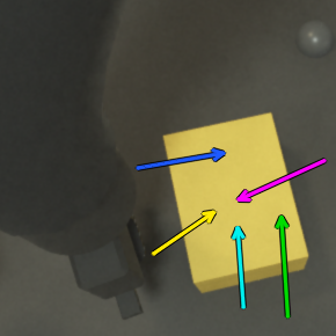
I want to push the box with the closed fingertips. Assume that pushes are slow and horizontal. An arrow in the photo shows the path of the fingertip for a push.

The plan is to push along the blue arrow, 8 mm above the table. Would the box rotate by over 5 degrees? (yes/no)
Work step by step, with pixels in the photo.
The push goes from (137, 168) to (223, 153).
In the photo, it goes mostly right.
The center of mass is at (235, 204). Projected to the push's height, it's at (236, 210).
The push's line passes above the center of mass.
Pushing right, above the center of mass, turns it clockwise.
Answer: yes
